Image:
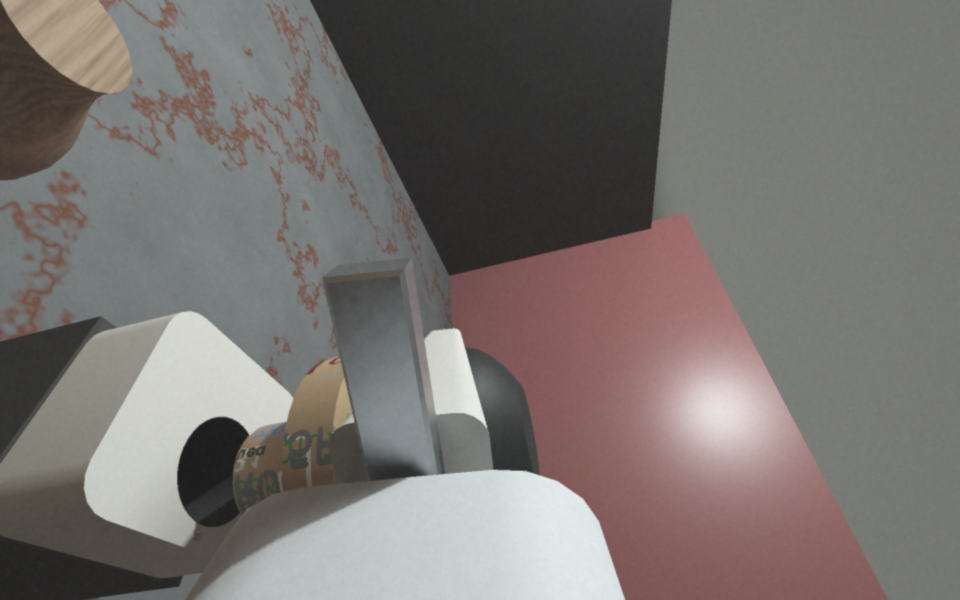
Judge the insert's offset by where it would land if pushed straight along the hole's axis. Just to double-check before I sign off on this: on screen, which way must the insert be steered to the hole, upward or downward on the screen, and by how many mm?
Upward, 3.6 mm
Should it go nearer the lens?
Yes
